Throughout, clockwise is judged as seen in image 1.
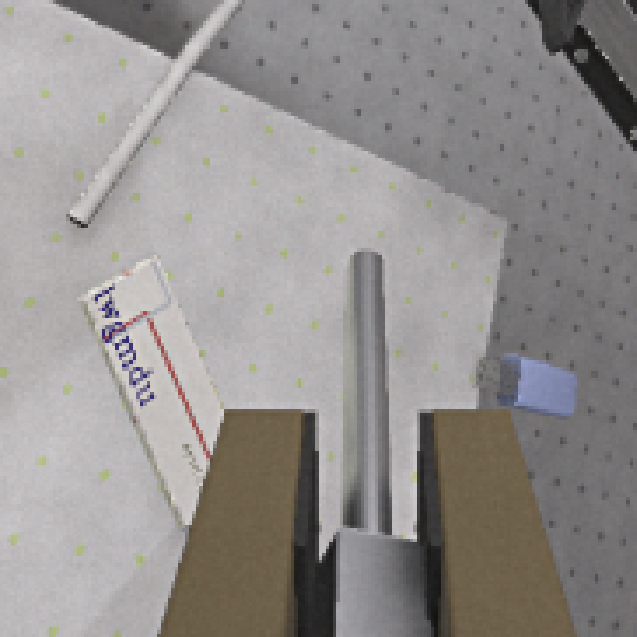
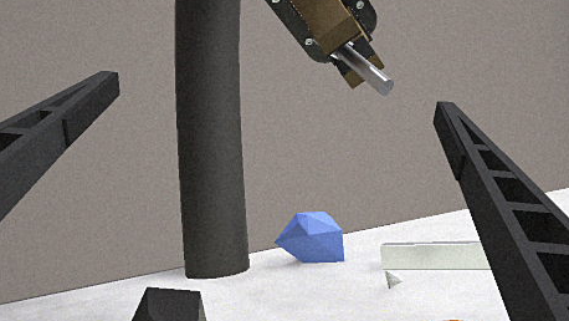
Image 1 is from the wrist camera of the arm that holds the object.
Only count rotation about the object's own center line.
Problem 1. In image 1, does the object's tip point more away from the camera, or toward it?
away
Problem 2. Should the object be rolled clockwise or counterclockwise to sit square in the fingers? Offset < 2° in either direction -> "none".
counterclockwise
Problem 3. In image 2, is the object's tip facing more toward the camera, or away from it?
toward
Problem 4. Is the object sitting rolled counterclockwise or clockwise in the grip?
clockwise
